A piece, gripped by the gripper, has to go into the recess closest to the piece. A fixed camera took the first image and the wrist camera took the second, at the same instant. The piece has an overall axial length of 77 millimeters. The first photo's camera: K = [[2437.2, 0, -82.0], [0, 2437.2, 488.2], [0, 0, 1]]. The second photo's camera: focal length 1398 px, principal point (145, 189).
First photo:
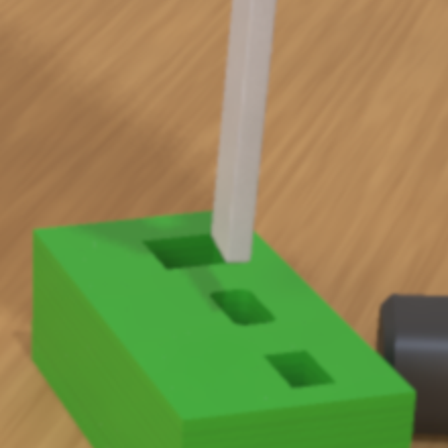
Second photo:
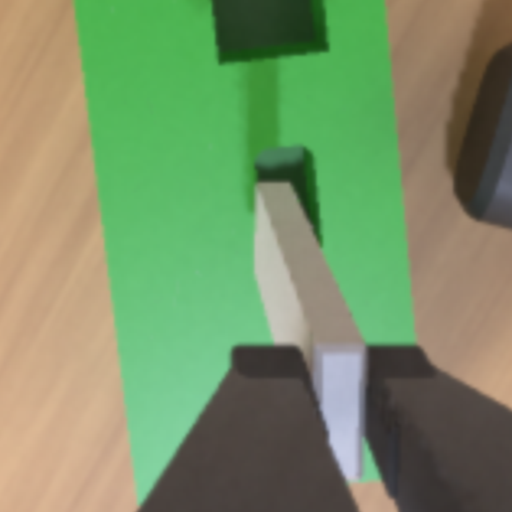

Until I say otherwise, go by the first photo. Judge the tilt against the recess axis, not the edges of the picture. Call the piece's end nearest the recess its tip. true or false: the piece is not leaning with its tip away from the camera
false
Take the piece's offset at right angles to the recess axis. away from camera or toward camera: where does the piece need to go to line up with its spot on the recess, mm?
away from camera, 2.0 mm
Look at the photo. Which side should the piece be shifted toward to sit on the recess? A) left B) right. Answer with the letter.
B
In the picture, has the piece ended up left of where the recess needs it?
Yes
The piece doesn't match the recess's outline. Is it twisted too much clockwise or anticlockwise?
clockwise
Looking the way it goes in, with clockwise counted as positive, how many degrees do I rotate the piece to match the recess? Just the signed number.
-7
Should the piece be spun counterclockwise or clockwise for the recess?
Counterclockwise
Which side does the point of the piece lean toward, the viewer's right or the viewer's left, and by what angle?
The viewer's left, 2°
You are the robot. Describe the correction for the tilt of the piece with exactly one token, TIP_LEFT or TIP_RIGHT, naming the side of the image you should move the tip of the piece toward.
TIP_RIGHT
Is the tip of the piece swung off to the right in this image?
No.
